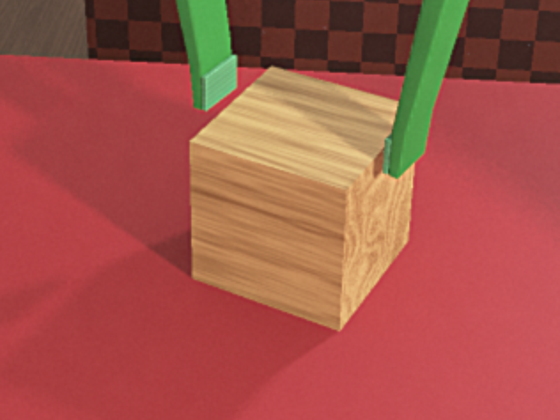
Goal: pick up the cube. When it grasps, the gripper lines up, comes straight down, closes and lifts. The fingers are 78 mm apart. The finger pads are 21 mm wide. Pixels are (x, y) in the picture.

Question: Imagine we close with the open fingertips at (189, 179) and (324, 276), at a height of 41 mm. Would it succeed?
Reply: No.
